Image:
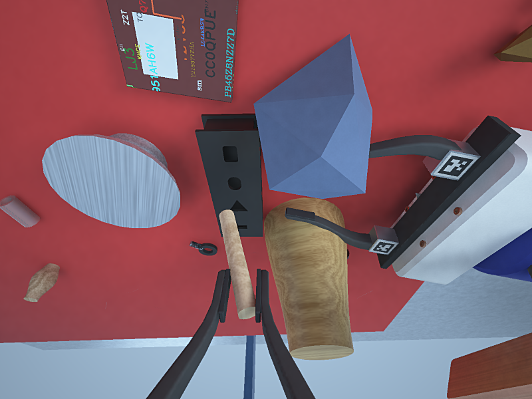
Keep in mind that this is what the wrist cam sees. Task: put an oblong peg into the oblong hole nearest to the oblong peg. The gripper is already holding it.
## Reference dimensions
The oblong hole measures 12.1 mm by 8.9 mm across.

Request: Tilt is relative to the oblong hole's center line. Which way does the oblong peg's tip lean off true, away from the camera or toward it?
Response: Away
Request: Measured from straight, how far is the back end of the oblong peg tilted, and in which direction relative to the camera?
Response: 5°, toward the camera
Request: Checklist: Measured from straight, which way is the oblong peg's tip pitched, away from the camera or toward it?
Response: The tip is pitched 5° away from the camera.
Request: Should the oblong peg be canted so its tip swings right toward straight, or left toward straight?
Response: Right
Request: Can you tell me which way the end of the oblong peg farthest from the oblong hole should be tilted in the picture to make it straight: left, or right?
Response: Left
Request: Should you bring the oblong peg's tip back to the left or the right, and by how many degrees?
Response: The right, 15°
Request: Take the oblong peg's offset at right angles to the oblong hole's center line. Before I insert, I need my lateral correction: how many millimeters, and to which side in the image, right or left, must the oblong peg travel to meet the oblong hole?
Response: 2.0 mm, right
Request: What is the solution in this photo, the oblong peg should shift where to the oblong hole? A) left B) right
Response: B
